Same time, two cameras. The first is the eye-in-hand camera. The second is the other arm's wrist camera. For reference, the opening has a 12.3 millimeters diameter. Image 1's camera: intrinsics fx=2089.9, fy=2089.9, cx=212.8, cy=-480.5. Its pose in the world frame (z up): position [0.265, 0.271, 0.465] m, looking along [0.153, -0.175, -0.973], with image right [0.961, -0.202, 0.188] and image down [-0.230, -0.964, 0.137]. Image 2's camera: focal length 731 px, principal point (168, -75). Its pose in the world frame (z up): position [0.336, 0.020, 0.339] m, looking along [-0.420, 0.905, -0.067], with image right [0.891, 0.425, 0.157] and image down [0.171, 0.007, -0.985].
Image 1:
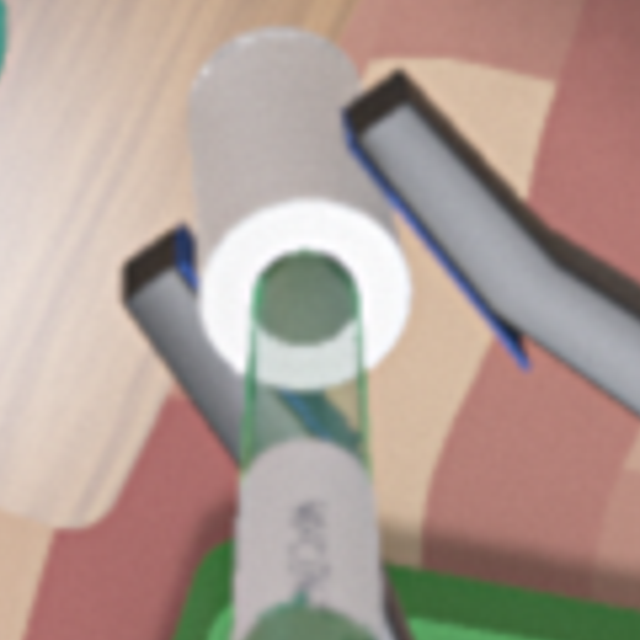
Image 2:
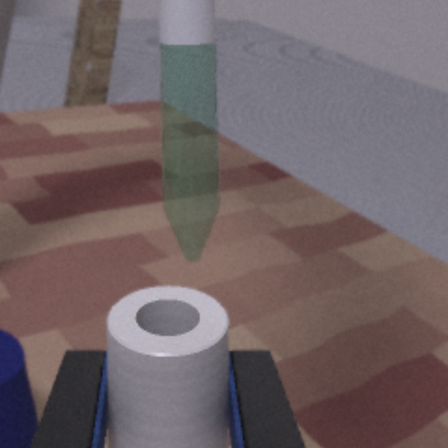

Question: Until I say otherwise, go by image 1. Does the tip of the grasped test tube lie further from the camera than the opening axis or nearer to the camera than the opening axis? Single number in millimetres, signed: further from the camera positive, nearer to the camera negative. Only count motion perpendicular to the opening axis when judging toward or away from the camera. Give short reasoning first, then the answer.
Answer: Image 1: tip at (305, 257), opening at (305, 297)
Image 2: tip at (192, 259), opening at (167, 316)
Let g be the gap along the axis, d the offset away from image 1's camera, and s the offset to the right in image 1
s ≈ 0.6 mm
In image 1 it looks -3.9 mm out along the axis: 0.54 g + 0.84 d = -3.9
In image 2 it looks 10.2 mm out along the axis: 0.86 g - 0.44 d - 0.24 s = 10.2
Solving: g = 7.3 mm, d = -9.3 mm
Final answer: -9.3
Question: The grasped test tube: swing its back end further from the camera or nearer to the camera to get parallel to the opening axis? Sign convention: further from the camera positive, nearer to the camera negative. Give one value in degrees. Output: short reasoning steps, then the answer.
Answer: If it were straight, the grasped test tube would be seen about 32° from end-on
It's seen about 27° from end-on
Its back end leans 32 - 27 = 5° nearer to the camera, so its tip points further from the camera
Final answer: 5
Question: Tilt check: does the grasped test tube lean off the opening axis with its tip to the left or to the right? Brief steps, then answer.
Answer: Tip at (305, 257)
50 mm back along its center line: (307, 552)
If it were straight, that would be at (358, 596)
The difference has a component of 43.1 px to the left
At about 12.24 px/mm, that's 43.1 / 12.24 = 3.5 mm
Its back end leans asin(3.5 / 50) = 4° that way, so its tip points to the right
Final answer: right
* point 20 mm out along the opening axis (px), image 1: (322, 411)
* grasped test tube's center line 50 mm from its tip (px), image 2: (187, 9)
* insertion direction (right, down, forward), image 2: [0.00, 1.00, 0.04]
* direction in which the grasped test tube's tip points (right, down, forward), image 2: [0.02, 1.00, -0.08]
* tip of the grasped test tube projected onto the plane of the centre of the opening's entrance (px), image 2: (192, 294)
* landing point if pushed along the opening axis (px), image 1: (299, 220)
